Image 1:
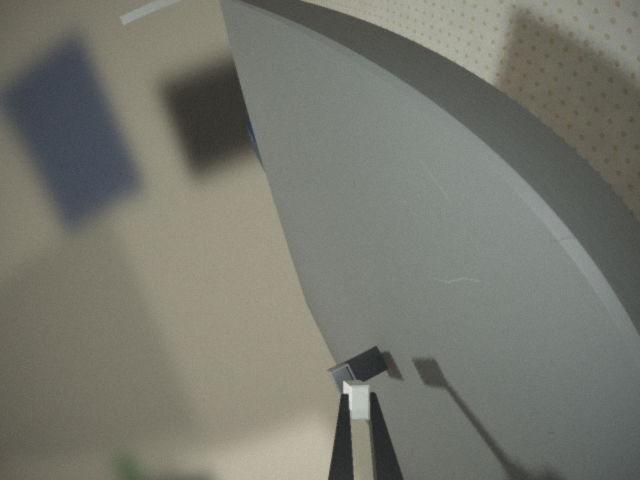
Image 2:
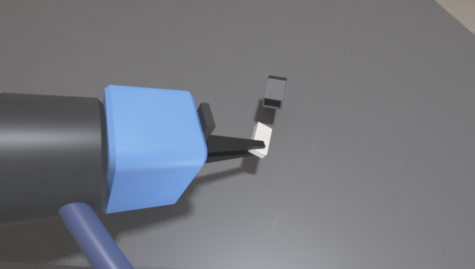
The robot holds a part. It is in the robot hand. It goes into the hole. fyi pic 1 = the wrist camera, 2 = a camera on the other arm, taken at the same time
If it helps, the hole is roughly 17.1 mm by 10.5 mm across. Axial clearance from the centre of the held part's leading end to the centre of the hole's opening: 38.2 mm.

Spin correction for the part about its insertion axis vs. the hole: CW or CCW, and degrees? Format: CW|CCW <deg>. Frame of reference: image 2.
CCW 25

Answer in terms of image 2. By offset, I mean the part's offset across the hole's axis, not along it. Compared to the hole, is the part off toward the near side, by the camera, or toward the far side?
Toward the near side, 2.0 mm.

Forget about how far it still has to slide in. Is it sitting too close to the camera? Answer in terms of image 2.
Yes
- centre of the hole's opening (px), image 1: (345, 381)

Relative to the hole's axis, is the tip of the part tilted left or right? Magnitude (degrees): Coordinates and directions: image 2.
0 degrees
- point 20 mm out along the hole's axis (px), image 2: (269, 116)

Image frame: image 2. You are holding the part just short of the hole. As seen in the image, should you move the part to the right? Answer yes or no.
Yes
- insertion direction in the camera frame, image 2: [0.23, -0.71, 0.67]
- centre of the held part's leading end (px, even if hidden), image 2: (263, 127)
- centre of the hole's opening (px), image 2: (272, 103)
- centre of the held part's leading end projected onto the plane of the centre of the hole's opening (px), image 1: (344, 387)
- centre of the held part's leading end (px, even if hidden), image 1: (351, 394)
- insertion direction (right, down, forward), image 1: [0.00, 0.40, 0.92]
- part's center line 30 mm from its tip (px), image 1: (359, 402)
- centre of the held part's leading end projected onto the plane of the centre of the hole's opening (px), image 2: (269, 101)
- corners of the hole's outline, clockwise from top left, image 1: (332, 373), (347, 366), (359, 389), (343, 396)
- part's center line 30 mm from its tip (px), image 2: (257, 151)
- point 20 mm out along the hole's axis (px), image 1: (348, 384)
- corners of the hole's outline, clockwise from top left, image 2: (264, 98), (281, 100), (279, 108), (263, 106)
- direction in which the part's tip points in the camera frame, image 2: [0.23, -0.71, 0.67]

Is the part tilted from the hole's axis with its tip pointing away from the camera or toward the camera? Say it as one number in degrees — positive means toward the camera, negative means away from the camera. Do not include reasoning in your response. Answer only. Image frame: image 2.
0
